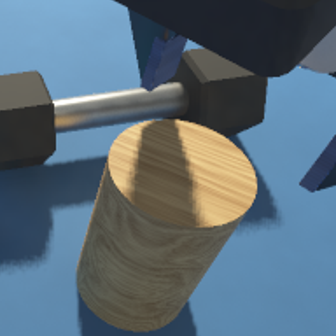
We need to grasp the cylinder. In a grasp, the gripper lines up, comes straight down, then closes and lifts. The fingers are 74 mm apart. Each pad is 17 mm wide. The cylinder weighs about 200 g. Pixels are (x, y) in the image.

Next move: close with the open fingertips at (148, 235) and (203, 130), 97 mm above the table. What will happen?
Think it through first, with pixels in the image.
Way in: clear.
The fingers overlap it by 6 mm from their tips.
Width at the pads: 63 mm
Once gripped, the pads press on it head-on.
Weight: about 200 g
Center of mass: (151, 233), 1 mm horizontally from the middle of where it's gripped
The pads can hold that.
Answer: It's held firmly, and lifts cleanly.
